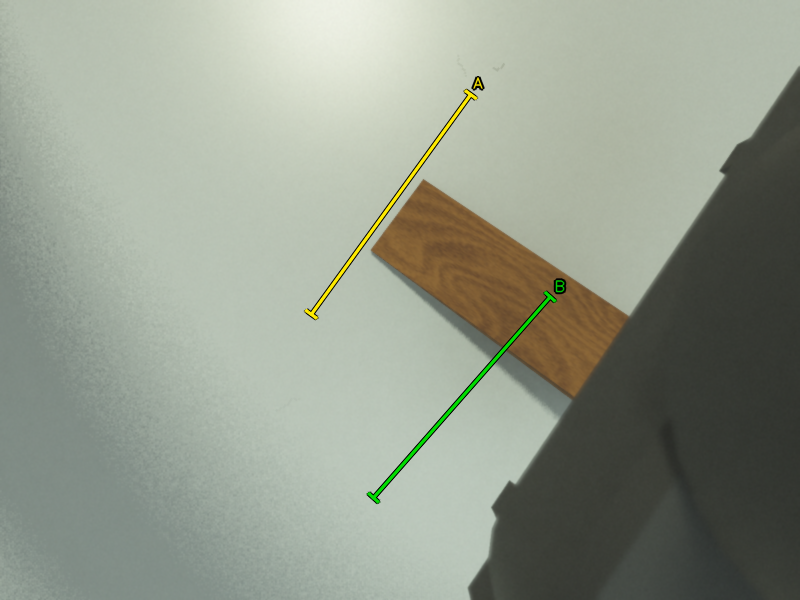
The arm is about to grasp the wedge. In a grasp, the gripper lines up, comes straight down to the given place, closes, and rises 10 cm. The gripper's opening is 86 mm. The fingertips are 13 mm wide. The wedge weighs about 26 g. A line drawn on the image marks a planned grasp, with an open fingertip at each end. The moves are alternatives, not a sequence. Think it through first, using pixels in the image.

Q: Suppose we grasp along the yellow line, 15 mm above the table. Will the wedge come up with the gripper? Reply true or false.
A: Open fingertips: [311, 314] and [470, 94]
Way in: clear.
Between the pads: nothing. They close 11 mm short of it.
Answer: false

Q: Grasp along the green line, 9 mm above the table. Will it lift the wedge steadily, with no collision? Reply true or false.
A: Open fingertips: [373, 497] and [550, 296]
Way in: a finger hits the wedge at [586, 291].
Answer: false
